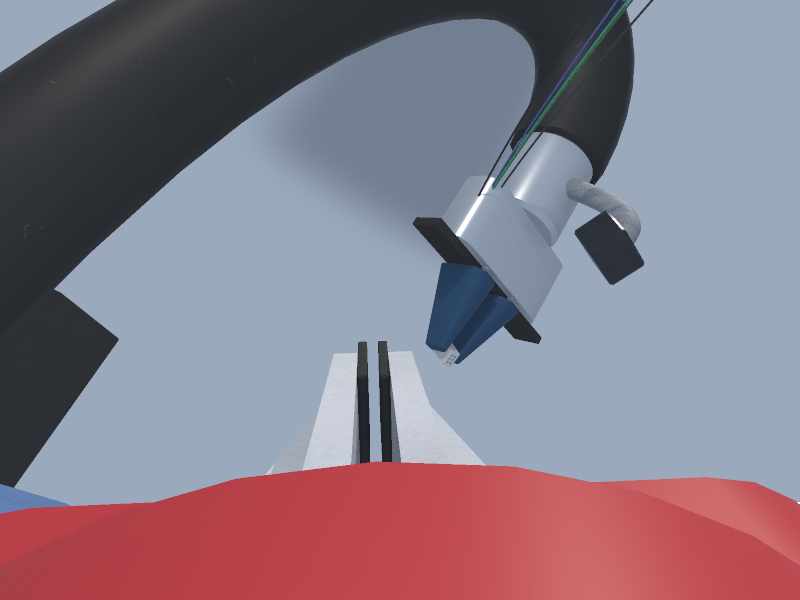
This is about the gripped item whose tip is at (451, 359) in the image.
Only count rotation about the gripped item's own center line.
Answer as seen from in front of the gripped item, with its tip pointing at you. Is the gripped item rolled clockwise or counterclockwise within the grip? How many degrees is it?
18 degrees counterclockwise
